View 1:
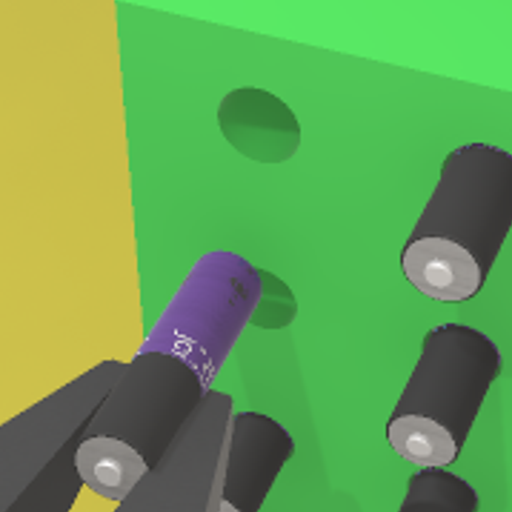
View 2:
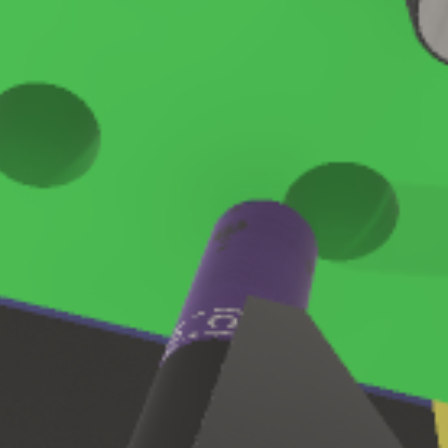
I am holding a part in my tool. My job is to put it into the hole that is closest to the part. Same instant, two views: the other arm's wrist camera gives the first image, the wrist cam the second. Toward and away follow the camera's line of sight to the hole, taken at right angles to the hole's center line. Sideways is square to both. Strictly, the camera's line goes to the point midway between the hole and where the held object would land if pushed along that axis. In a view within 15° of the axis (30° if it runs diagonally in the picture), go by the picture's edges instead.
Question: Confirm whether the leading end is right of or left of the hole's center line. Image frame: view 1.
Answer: left

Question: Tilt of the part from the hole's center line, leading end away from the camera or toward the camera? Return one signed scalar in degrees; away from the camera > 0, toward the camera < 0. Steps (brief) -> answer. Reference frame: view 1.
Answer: Leading end at (227, 281)
30 mm back along its center line: (152, 402)
If it were straight, that would be at (135, 427)
The difference has a component of 26.7 px toward the camera
At about 4.6 px/mm, that's 26.7 / 4.6 = 5.8 mm
Its rear end leans asin(5.8 / 30) = 11° that way, so its leading end points away from the camera
Answer: 11

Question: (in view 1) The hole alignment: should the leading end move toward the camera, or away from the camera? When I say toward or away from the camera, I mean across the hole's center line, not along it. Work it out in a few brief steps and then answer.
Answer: View 1: leading end at (227, 281), hole at (259, 298)
View 2: leading end at (264, 247), hole at (340, 212)
Let g be the gap along the axis, d the offset away from view 1's camera, and s the offset to the right in view 1
s ≈ -5.2 mm
In view 1 it looks 0.4 mm out along the axis: 0.74 g + 0.67 d + 0.01 s = 0.4
In view 2 it looks -7.7 mm across the axis (right is positive): 0.68 d + 0.74 s = -7.7
Solving: g = 5.7 mm, d = -5.7 mm
Answer: away

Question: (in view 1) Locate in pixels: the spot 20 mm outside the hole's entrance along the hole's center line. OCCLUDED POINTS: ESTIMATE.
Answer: (204, 390)

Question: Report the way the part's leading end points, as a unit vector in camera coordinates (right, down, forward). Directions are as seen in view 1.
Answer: [0.32, -0.59, 0.74]

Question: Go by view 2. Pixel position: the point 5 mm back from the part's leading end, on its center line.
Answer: (257, 271)

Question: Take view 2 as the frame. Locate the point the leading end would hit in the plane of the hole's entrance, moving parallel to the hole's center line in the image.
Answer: (263, 214)

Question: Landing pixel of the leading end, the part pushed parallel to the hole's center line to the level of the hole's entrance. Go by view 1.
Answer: (243, 256)
